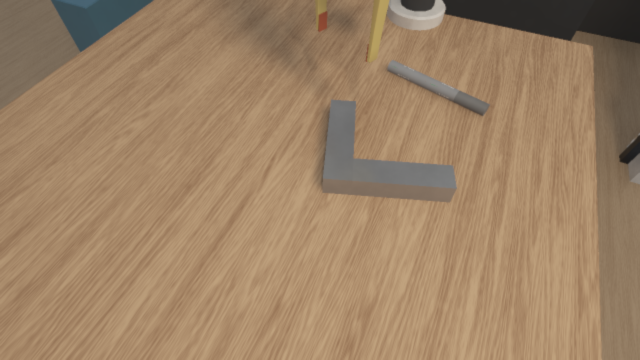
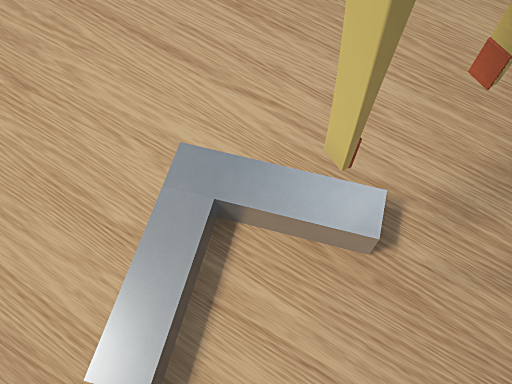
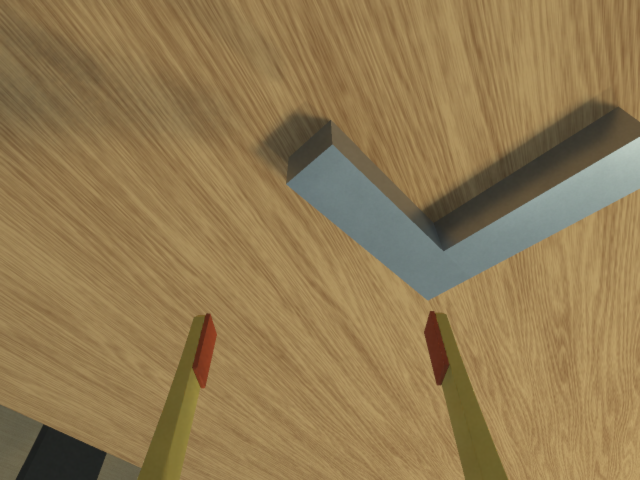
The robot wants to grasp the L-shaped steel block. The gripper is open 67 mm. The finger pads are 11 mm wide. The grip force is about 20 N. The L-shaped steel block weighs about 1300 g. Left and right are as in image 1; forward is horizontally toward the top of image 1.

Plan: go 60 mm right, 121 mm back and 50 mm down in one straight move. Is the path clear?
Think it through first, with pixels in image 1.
Path of the gripper's tip: (345, 44) to (412, 169)
Height above the table: 105 mm to 55 mm
Nothing is in the way.
Answer: Yes.
